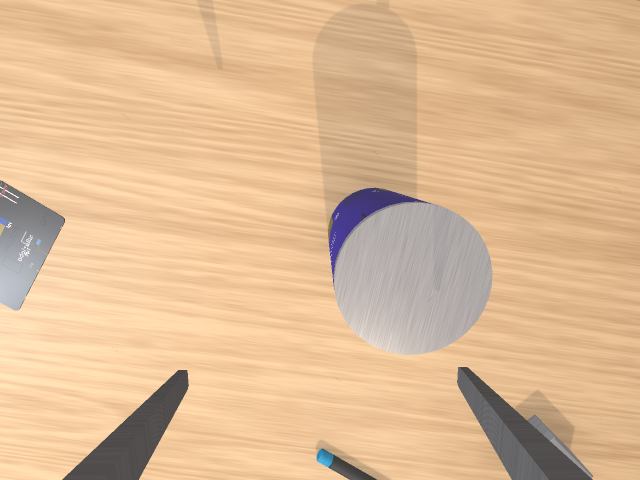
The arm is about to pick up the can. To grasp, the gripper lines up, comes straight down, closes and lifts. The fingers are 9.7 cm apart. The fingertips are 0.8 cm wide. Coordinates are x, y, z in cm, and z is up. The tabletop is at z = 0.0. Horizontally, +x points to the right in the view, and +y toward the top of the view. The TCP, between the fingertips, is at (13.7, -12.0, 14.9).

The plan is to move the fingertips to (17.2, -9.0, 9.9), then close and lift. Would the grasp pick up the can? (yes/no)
yes
